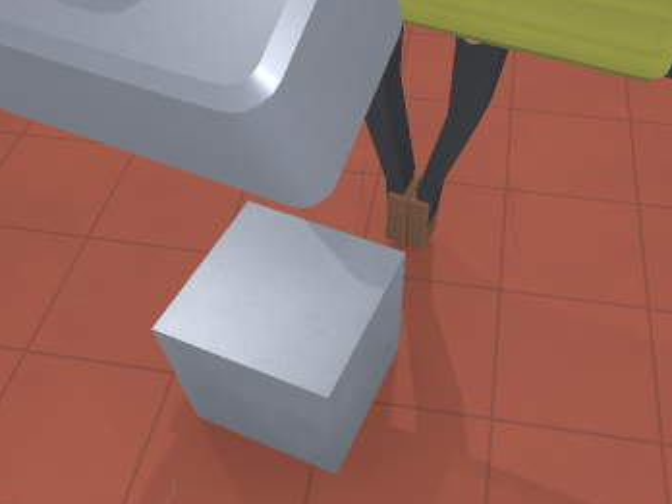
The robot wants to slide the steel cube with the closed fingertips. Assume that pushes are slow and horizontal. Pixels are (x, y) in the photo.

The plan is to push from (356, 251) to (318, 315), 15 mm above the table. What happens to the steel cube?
It slides along with almost no turn.
